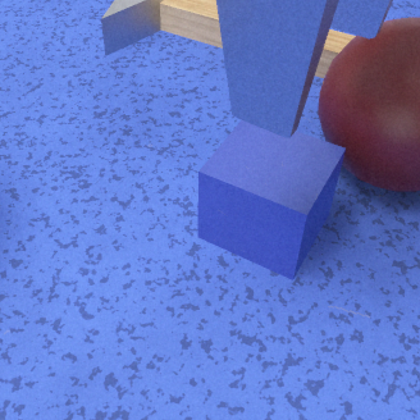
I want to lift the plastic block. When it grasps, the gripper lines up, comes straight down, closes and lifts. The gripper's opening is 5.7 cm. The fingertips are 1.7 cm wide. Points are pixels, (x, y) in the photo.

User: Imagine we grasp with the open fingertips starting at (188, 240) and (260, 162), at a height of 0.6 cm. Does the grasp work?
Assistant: Yes.
